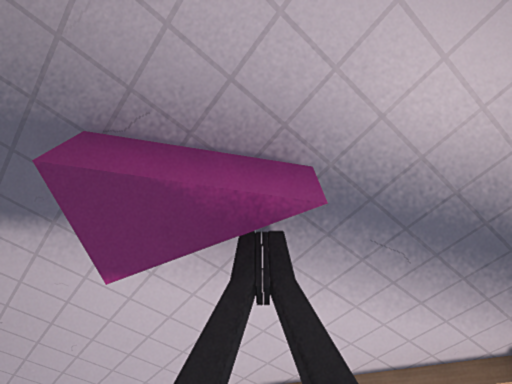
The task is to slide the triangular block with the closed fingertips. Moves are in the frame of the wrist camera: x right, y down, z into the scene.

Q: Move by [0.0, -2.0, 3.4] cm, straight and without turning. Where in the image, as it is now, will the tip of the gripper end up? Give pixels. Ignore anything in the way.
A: [260, 195]

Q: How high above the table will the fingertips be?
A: -3.1 cm

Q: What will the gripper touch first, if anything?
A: The table
